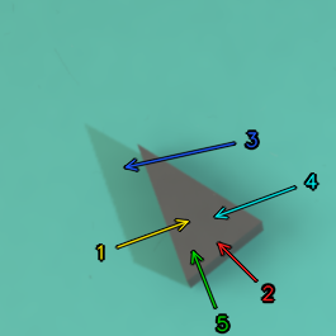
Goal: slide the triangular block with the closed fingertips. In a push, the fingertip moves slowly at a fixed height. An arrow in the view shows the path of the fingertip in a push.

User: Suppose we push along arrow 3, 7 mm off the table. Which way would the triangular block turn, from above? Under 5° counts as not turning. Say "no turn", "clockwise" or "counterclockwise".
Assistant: counterclockwise
